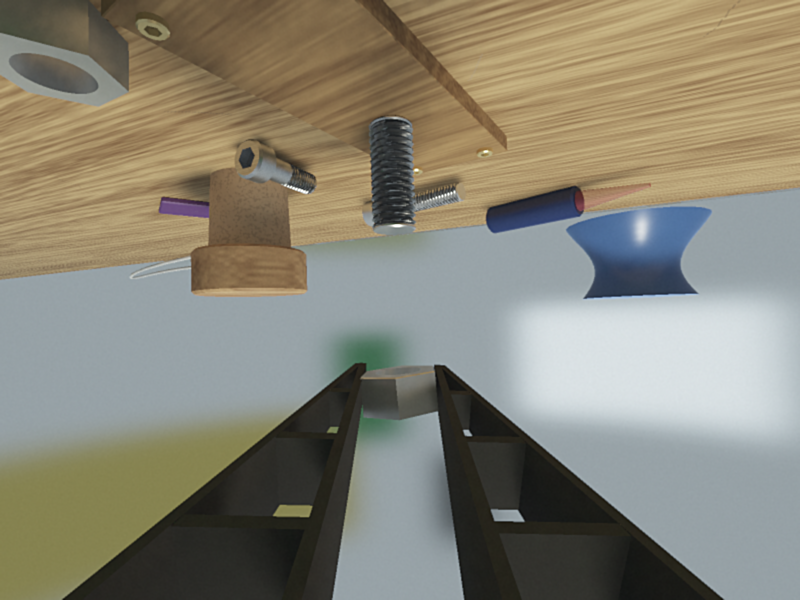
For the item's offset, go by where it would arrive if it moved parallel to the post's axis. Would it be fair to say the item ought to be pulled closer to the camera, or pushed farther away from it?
pulled
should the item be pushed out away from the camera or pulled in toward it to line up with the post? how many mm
pulled in toward the camera, 2.3 mm
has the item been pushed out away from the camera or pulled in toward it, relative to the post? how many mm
pushed out away from the camera, 2.3 mm
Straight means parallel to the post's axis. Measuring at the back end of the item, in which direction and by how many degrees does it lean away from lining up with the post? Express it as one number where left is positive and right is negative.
-4°
